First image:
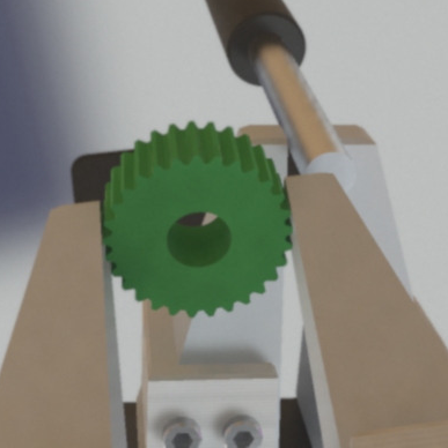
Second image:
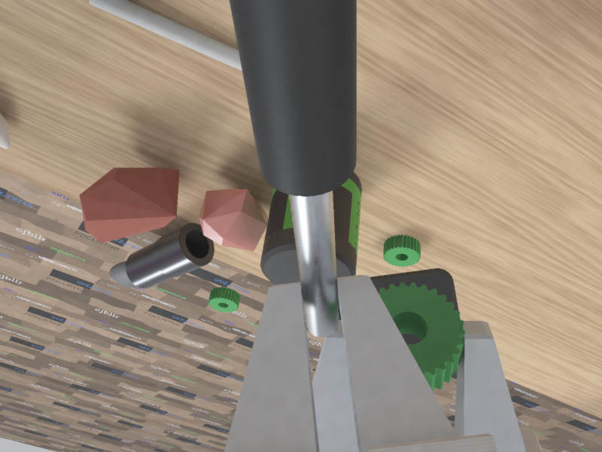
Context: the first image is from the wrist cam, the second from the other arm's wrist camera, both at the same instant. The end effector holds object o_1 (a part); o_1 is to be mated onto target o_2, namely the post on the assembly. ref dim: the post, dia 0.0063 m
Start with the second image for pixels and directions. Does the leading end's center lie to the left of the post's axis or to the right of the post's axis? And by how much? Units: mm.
right, 16.5 mm
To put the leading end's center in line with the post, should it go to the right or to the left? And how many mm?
left, 16.5 mm
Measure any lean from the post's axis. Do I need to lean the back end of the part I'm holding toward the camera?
No.
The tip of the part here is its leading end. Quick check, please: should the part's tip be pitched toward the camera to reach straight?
Yes
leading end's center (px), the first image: [194, 200]
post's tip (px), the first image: [330, 176]
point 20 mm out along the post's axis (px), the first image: [375, 266]
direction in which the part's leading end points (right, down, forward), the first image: [-0.07, -0.42, 0.91]
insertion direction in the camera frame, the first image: [-0.10, -0.38, 0.92]
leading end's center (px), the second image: [408, 327]
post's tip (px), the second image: [322, 322]
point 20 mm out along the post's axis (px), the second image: [326, 366]
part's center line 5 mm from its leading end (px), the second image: [407, 340]
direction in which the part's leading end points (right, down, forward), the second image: [-0.10, -0.63, -0.77]
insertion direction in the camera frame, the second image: [-0.07, -0.60, -0.79]
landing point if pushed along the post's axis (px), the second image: [408, 326]
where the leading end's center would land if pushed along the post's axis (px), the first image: [193, 198]
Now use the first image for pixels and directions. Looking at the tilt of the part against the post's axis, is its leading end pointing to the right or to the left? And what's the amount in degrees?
right, 2°
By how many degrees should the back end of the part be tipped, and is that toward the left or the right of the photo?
2°, toward the right.
